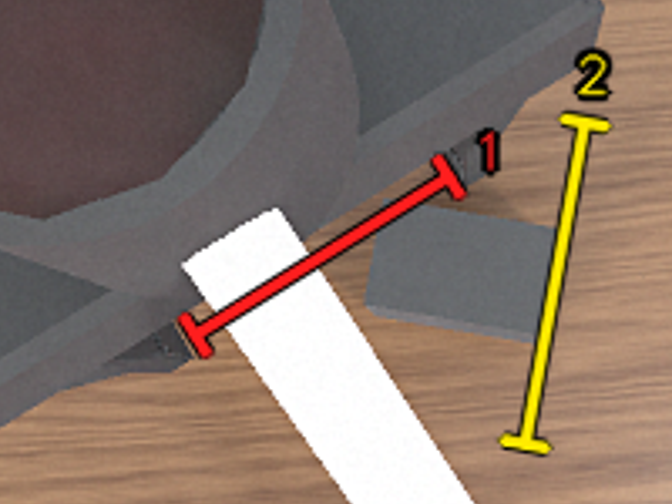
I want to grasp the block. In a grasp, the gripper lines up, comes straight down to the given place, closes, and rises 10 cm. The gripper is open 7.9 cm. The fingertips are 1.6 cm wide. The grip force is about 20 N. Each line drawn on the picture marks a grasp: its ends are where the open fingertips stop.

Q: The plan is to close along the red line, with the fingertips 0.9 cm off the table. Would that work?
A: No
